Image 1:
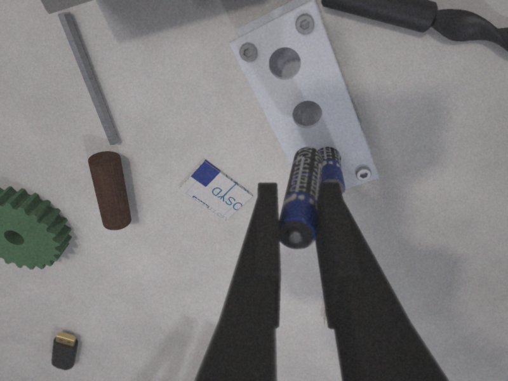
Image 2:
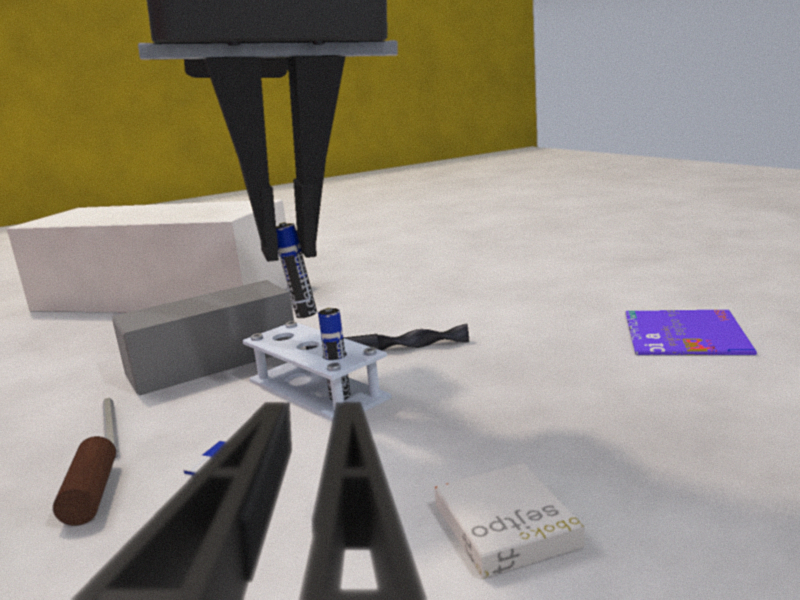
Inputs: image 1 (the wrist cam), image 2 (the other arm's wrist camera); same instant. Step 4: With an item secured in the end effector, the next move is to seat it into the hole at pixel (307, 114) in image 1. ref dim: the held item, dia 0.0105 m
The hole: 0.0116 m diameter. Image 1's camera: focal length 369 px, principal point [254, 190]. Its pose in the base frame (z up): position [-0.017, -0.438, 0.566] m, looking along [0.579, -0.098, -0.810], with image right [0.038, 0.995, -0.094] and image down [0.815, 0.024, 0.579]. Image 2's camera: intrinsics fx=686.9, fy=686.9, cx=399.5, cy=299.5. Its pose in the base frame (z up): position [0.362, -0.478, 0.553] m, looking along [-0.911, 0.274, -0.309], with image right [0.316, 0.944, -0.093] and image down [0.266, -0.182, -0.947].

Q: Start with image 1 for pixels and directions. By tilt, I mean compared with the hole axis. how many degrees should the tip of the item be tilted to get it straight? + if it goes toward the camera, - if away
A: +3.9°
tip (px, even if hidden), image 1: [308, 159]

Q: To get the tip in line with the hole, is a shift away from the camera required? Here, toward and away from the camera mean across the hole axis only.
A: no
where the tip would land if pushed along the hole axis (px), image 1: [307, 135]
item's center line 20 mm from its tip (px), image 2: [296, 275]
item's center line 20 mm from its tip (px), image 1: [303, 188]
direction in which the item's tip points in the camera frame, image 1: [0.20, -0.53, 0.83]
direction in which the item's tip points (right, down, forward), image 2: [0.21, 0.94, 0.28]
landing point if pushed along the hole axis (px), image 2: [312, 351]
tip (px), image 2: [306, 314]
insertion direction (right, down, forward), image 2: [0.09, 0.95, 0.31]
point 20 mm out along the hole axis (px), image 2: [302, 307]

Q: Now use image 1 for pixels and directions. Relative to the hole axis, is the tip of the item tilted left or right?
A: right

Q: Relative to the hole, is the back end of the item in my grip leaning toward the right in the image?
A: No
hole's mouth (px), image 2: [307, 345]

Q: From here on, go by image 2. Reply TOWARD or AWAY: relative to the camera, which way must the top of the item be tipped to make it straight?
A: TOWARD

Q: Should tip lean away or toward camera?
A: away

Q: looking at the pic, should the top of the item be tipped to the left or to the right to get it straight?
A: right

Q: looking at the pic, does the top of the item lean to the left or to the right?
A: left
